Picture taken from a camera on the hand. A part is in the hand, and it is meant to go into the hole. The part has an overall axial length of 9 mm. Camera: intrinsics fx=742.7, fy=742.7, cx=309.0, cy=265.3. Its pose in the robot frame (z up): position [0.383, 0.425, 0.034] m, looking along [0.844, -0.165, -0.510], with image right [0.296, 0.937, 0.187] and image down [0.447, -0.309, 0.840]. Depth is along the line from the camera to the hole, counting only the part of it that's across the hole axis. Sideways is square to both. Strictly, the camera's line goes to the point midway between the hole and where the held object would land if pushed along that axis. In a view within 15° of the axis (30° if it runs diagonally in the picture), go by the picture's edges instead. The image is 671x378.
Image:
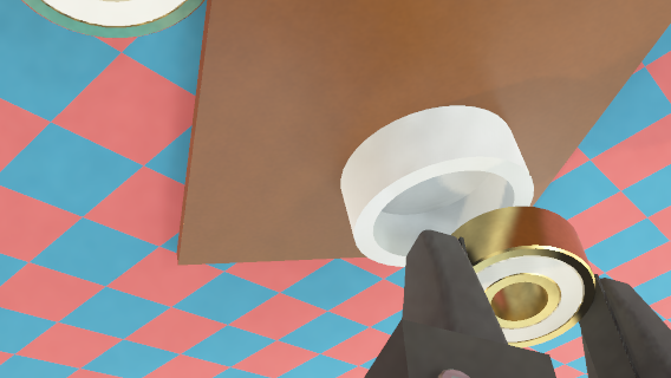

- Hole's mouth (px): [443, 217]
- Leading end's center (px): [507, 261]
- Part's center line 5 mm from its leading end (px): [514, 283]
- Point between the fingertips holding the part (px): [519, 270]
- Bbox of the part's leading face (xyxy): [436, 206, 580, 309]
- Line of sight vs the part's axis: 45°
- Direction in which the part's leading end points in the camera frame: [0.00, -0.69, 0.72]
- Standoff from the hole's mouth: 7.6 mm
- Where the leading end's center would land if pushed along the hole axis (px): [492, 221]
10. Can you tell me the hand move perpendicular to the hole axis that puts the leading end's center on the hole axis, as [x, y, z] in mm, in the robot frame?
[-6.0, -7.3, 0.0]
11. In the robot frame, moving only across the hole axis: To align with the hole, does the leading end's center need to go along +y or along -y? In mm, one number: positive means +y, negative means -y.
-7.3
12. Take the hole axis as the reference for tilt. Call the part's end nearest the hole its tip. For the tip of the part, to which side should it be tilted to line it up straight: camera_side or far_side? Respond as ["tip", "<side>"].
["tip", "camera_side"]
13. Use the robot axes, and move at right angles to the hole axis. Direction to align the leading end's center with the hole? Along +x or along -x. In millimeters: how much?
6.0 mm -x
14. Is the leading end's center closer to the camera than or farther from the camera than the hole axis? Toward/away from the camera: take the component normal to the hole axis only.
Farther
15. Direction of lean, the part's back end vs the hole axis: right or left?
Left
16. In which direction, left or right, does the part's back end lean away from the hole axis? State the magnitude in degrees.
4° left
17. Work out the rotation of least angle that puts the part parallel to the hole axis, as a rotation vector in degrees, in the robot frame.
[-5, 18, 0]
